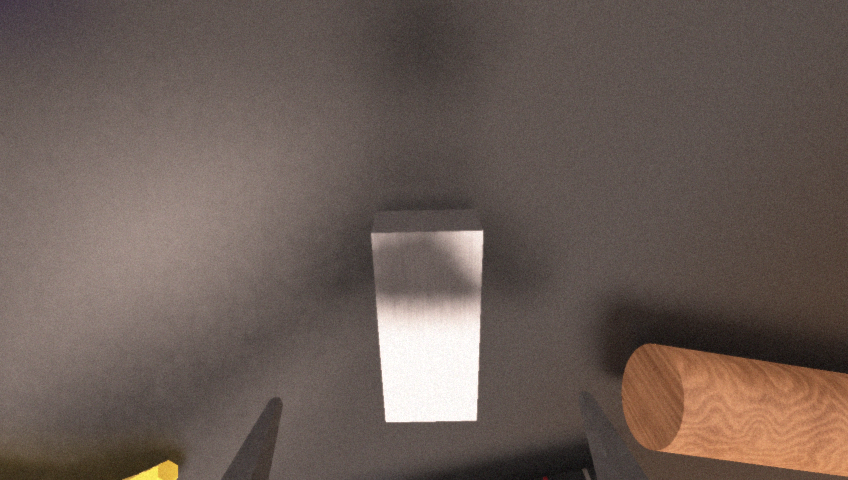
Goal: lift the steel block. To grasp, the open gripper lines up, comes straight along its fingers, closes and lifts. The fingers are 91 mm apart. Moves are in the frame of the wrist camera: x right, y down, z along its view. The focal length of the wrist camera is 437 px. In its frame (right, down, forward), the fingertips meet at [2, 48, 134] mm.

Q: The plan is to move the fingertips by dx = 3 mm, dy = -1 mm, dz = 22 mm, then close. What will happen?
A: It's held firmly, and lifts cleanly.
